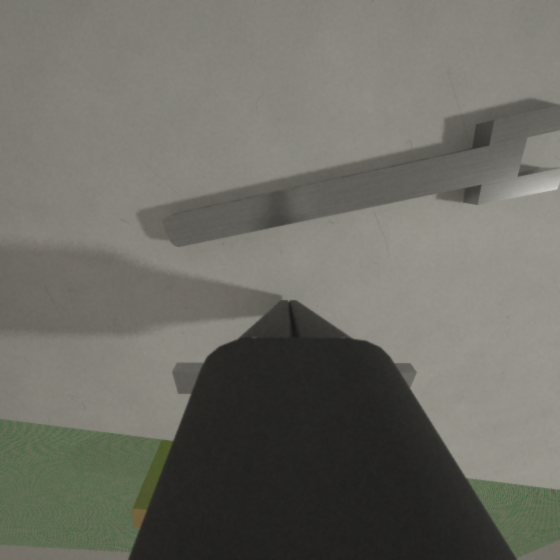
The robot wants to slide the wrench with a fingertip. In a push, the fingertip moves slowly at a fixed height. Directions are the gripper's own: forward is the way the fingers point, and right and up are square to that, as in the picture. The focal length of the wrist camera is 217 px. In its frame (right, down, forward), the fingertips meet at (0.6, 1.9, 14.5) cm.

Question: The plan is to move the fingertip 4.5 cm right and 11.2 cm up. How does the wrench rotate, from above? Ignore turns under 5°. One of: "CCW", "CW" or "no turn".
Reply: CW
